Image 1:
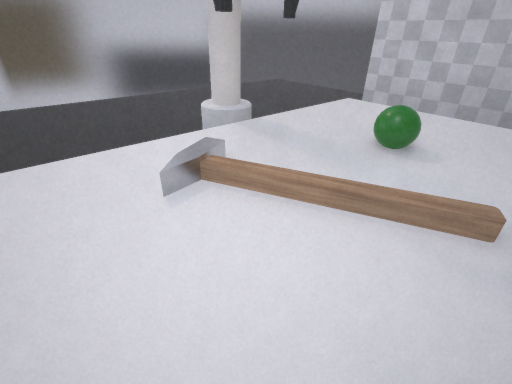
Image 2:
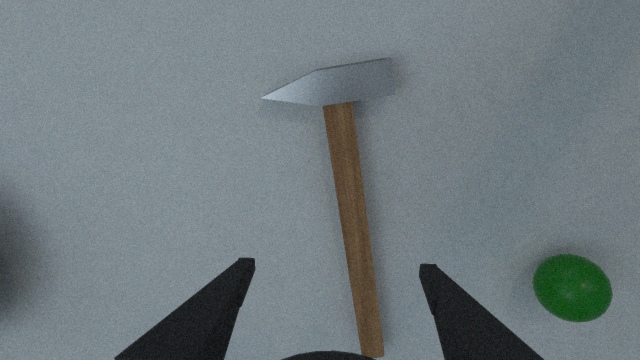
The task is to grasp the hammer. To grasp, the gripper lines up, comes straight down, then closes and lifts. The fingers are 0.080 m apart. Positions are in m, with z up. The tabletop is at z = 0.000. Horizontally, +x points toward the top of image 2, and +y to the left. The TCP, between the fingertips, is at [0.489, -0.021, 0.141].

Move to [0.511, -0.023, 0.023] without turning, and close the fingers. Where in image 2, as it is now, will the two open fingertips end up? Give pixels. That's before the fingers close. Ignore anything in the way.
[289, 153] and [393, 155]

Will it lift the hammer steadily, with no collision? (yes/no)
no
